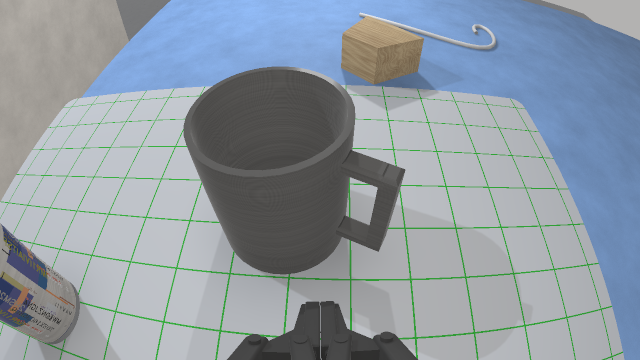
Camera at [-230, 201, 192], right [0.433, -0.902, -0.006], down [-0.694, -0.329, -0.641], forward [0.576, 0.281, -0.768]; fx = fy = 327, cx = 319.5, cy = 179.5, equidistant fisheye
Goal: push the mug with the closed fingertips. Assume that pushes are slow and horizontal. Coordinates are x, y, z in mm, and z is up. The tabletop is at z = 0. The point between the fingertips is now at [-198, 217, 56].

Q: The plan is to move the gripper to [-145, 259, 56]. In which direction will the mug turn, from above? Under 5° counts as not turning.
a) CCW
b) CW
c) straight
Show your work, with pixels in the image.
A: The push goes from [320, 323] to [291, 198].
In the image, it goes mostly up.
The center of mass is at [287, 185]. Projected to the push's height, it's at [284, 168].
The push's line passes through the center of mass.
Pushing up, through the center of mass, slides it with almost no turn.
Answer: c

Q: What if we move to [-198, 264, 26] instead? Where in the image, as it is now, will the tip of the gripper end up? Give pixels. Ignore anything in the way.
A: [241, 298]

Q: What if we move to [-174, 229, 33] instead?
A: [319, 285]

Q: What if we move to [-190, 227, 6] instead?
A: [310, 325]

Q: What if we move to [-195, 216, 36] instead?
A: [324, 330]
